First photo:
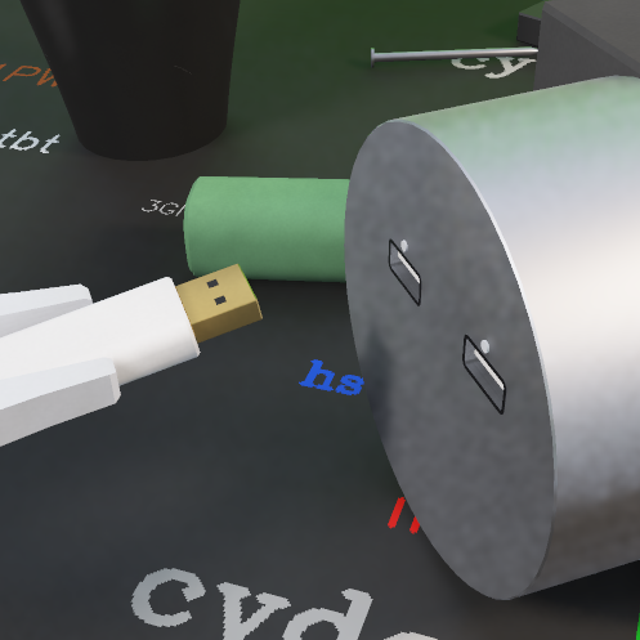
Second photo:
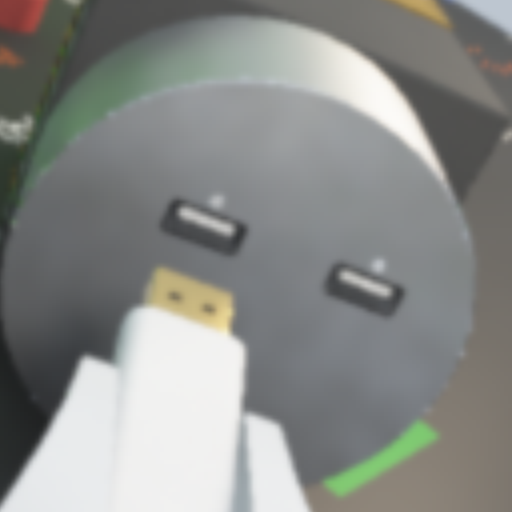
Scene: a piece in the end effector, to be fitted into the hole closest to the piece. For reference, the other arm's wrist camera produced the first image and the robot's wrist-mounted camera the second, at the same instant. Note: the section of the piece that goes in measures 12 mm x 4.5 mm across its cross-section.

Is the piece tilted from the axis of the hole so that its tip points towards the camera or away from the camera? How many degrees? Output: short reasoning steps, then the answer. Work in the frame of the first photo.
If it were straight, the piece would be seen about 78° from end-on
It's seen about 85° from end-on
Its tail end leans 85 - 78 = 7° away from the camera, so its tip points towards the camera
=> towards, 7°
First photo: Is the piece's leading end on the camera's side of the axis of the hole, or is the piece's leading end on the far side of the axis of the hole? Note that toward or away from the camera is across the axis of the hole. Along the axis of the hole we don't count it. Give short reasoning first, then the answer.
The first photo: tip at (250, 290), hole at (404, 272)
The second photo: tip at (189, 290), hole at (204, 227)
Let g be the gap along the axis, d the offset away from the first photo's camera, and s the offset downward in the first photo
s ≈ -2.9 mm
In the first photo it looks 26.4 mm out along the axis: 0.94 g + 0.34 d = 26.4
In the second photo it looks -2.4 mm across the axis (right is positive): -0.98 d + 0.2 s = -2.4
Solving: g = 27.4 mm, d = 1.9 mm
=> far side
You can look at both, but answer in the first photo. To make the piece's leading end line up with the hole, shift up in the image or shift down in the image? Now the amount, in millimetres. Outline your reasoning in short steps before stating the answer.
Tip at (250, 290), hole at (404, 272)
Gap along the axis ≈ 27.4 mm
Pushed straight in, it lands at (397, 256)
Its miss has a component of 16.5 px up in the image
Scale that way ≈ 5.67 px/mm
Offset = 16.5 / 5.67 = 2.9 mm
=> down, 2.9 mm
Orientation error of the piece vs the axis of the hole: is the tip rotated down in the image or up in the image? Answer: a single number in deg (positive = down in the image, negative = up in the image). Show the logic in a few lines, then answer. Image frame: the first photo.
Tip at (250, 290)
30 mm back along its center line: (86, 351)
If it were straight, that would be at (79, 330)
The difference has a component of 22.3 px down in the image
At about 5.95 px/mm, that's 22.3 / 5.95 = 3.7 mm
Its tail end leans asin(3.7 / 30) = 7° that way, so its tip points up in the image
=> -7
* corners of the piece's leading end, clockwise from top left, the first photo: (238, 262), (257, 299), (263, 319), (244, 282)
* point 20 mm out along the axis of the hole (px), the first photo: (297, 297)
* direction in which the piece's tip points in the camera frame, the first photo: [0.93, -0.35, 0.07]
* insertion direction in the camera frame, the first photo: [0.95, -0.24, 0.20]
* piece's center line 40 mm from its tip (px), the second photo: (162, 483)
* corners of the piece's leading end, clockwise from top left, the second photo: (157, 265), (232, 294), (220, 315), (146, 287)
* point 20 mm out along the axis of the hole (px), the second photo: (205, 282)
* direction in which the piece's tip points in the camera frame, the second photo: [0.07, -0.72, 0.70]
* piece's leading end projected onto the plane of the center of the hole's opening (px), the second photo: (189, 214)
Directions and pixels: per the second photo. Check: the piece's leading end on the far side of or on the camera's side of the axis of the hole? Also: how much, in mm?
camera's side, 2.4 mm
